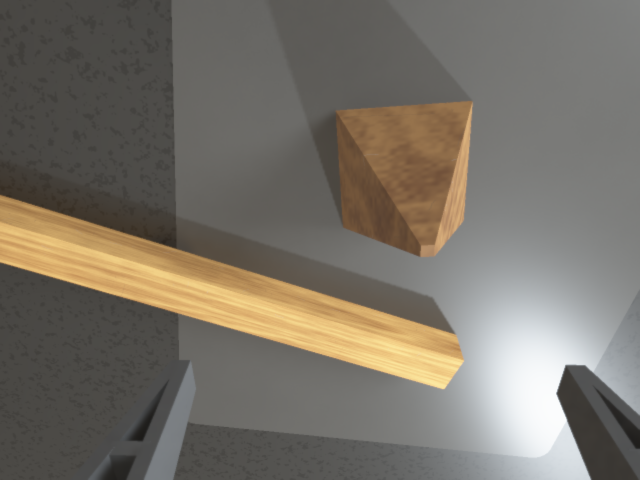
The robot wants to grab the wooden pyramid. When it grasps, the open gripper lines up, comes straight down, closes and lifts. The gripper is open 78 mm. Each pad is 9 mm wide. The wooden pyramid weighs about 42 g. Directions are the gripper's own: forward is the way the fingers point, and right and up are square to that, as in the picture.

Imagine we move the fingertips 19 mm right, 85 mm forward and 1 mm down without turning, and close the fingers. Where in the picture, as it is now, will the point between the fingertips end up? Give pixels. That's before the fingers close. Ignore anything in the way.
(410, 202)

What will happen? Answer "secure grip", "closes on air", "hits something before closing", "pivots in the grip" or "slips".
secure grip
